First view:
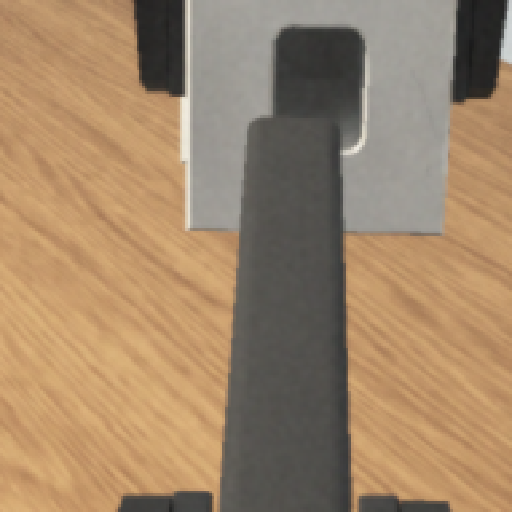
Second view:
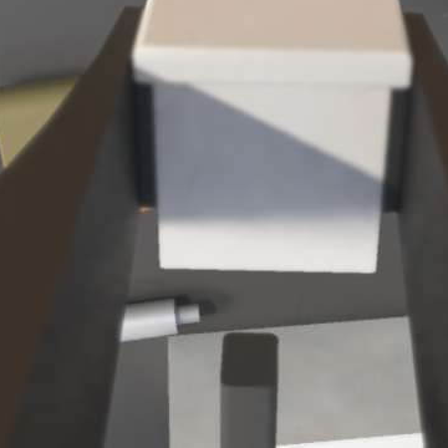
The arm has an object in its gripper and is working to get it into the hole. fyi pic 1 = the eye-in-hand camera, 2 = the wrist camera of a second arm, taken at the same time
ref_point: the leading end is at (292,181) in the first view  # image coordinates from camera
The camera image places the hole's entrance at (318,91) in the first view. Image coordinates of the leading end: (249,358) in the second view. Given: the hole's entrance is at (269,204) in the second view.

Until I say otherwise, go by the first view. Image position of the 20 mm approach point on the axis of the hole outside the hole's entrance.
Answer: (319,169)

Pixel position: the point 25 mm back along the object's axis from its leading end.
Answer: (290,306)

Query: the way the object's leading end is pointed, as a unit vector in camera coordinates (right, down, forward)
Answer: [0.02, -0.52, 0.85]

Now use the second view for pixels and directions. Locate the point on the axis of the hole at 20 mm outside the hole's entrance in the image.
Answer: (266,341)

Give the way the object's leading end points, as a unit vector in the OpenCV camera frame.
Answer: [0.02, -0.87, -0.50]

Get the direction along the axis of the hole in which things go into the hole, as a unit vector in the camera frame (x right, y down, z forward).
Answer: [0.02, -0.87, -0.50]

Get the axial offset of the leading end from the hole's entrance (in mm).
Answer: 22.9

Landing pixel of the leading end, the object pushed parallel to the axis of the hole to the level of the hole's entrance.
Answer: (251,203)

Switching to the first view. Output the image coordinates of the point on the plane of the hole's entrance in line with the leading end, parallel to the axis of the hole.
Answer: (294,90)

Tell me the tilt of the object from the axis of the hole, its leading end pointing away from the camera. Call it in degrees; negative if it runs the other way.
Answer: 0.0

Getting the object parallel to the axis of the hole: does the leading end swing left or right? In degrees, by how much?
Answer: 0.0 degrees

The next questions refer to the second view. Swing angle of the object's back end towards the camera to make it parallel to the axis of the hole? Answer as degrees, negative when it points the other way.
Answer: 0.0
